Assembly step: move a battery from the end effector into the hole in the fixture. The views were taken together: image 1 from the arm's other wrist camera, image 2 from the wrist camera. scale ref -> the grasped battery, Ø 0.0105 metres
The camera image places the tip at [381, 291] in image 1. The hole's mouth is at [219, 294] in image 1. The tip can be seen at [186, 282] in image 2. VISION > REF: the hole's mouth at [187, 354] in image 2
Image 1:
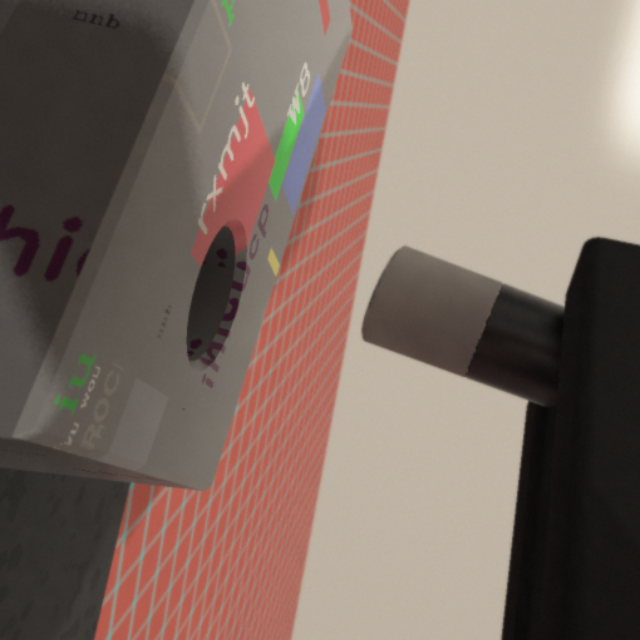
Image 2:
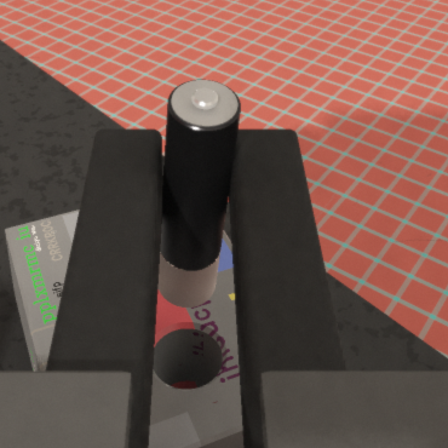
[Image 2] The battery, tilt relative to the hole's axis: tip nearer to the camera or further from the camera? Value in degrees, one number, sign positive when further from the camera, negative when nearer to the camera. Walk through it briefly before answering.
Tip at [186, 282]
30 mm back along its center line: [197, 168]
If it were straight, that would be at [185, 144]
The difference has a component of 21.6 px nearer to the camera
At about 3.89 px/mm, that's 21.6 / 3.89 = 5.6 mm
Its rear end leans asin(5.6 / 30) = 11° that way, so its tip points further from the camera
Answer: 11
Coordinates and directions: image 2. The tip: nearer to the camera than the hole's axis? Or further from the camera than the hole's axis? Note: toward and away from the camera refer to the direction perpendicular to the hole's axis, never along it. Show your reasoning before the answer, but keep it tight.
Image 2: tip at [186, 282], hole at [187, 354]
Image 1: tip at [381, 291], hole at [219, 294]
Let g be the gap along the axis, d the offset away from image 2's camera, and s the offset to the right in image 2
s ≈ 0.0 mm
In image 2 it looks 11.8 mm out along the axis: 0.63 g + 0.78 d = 11.8
In image 1 it looks 14.2 mm out along the axis: 0.96 g + 0.16 d + 0.22 s = 14.2
Solving: g = 14.2 mm, d = 3.7 mm
Answer: Further
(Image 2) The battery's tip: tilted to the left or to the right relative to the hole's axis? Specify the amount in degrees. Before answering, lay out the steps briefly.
Tip at [186, 282]
30 mm back along its center line: [197, 168]
If it were straight, that would be at [185, 144]
The difference has a component of 12.2 px to the right
At about 6.39 px/mm, that's 12.2 / 6.39 = 1.9 mm
Its rear end leans asin(1.9 / 30) = 4° that way, so its tip points to the left
Answer: 4° left
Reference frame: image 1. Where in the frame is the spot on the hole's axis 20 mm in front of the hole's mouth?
[433, 330]
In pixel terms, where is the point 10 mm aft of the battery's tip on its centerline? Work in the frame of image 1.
[474, 326]
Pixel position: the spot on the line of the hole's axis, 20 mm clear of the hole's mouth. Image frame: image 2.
[186, 273]
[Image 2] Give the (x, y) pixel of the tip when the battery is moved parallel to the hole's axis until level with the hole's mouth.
[186, 337]
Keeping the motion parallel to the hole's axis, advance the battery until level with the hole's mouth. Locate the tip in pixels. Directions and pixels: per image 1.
[233, 265]
